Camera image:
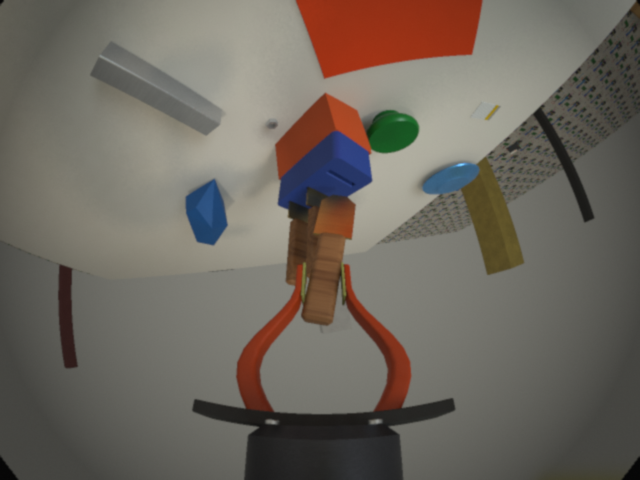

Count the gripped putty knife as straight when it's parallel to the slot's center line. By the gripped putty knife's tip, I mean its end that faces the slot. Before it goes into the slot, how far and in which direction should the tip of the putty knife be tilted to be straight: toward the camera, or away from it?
13° toward the camera
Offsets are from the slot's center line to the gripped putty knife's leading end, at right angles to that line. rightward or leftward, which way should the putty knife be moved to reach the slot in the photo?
rightward
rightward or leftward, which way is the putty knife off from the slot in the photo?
leftward
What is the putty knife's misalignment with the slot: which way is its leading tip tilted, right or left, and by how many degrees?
Right, 8 degrees
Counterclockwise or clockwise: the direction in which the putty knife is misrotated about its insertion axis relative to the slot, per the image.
counterclockwise
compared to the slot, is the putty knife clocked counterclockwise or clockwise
counterclockwise
